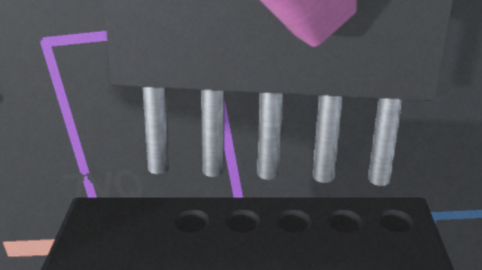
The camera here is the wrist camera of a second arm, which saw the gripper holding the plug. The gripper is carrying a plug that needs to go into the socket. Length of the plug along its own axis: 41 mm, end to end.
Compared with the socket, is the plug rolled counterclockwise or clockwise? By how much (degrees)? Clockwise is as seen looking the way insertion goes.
2.7 degrees clockwise
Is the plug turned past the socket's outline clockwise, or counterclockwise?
clockwise
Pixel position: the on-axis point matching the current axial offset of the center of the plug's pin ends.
(295, 163)
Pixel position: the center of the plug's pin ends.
(268, 173)
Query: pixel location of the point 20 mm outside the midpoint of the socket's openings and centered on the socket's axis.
(297, 108)
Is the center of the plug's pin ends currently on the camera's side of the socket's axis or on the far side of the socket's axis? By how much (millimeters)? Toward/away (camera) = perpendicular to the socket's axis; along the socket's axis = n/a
2.8 mm to the camera's side
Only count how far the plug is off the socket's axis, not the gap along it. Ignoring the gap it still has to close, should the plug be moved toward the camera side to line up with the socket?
No
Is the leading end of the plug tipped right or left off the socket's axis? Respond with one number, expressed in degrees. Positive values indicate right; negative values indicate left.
-1.7
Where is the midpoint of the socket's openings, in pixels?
(293, 220)
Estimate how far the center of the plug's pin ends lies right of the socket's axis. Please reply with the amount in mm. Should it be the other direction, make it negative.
-4.0
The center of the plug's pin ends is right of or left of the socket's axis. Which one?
left
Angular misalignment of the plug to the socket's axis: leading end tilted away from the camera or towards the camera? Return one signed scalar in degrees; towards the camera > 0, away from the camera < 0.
-1.1
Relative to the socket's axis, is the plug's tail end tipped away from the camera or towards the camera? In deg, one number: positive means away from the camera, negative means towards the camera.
-1.1
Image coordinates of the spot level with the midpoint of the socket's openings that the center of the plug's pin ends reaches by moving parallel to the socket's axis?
(267, 231)
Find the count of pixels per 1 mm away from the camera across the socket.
4.1
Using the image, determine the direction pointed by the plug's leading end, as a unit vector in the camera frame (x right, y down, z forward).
[-0.03, 0.89, 0.45]
